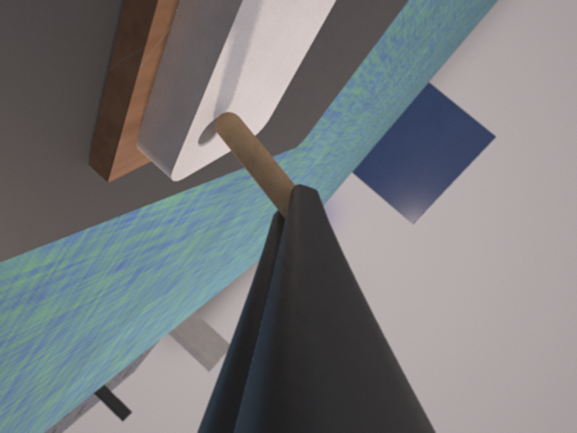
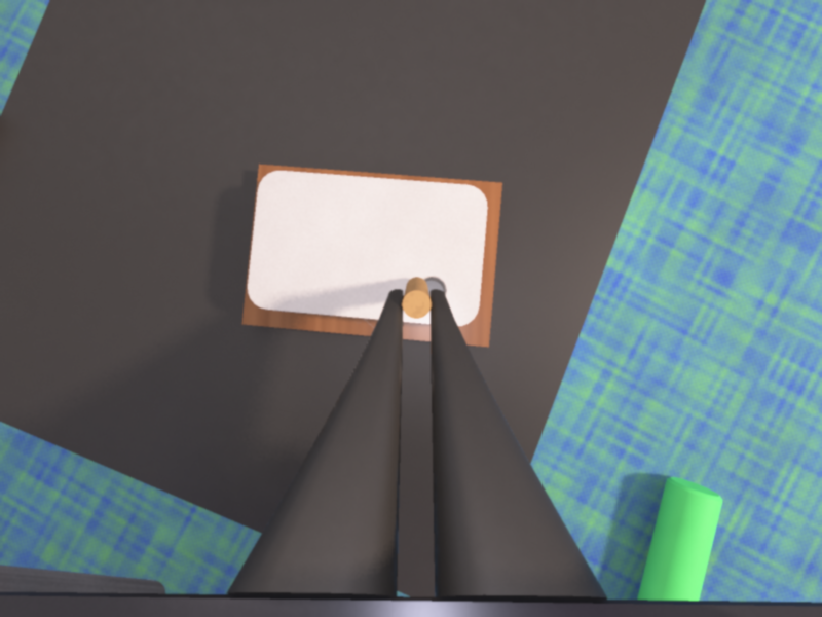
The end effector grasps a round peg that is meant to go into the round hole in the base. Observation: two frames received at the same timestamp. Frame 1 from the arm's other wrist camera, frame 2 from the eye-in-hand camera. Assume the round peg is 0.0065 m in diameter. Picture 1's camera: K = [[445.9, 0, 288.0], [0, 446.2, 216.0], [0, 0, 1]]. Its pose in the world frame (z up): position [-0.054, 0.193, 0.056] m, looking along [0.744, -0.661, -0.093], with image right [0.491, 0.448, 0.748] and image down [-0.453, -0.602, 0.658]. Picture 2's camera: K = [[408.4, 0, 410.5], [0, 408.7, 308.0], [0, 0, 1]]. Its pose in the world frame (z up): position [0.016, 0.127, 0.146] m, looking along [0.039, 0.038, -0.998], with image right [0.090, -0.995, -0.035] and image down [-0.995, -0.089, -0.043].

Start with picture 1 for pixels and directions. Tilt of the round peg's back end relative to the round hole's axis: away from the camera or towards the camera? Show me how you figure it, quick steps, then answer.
If it were straight, the round peg would be seen about 70° from end-on
It's seen about 62° from end-on
Its back end leans 70 - 62 = 8° towards the camera, so its leading end points away from the camera
So: towards

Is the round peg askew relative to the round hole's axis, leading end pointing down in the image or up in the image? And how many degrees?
up, 9°

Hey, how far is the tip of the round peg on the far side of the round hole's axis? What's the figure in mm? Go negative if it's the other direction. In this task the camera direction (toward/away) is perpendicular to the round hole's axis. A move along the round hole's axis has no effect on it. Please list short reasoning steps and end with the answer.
Leading end at (221, 116), round hole at (211, 131)
Gap along the axis ≈ 0.2 mm
Pushed straight in, it lands at (220, 115)
Its miss has a component of 3.3 px towards the camera
Scale that way ≈ 1.47 px/mm
Offset = 3.3 / 1.47 = 2.2 mm
So: -2.2
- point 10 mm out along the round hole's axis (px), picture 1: (242, 158)
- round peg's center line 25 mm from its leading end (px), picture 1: (285, 196)
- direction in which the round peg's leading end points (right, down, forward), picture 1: [-0.61, -0.76, 0.22]
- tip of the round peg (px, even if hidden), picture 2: (416, 286)
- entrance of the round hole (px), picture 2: (431, 290)
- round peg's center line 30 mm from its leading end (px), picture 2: (416, 301)
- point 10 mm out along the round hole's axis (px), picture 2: (432, 287)
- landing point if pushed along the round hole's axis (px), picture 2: (416, 286)
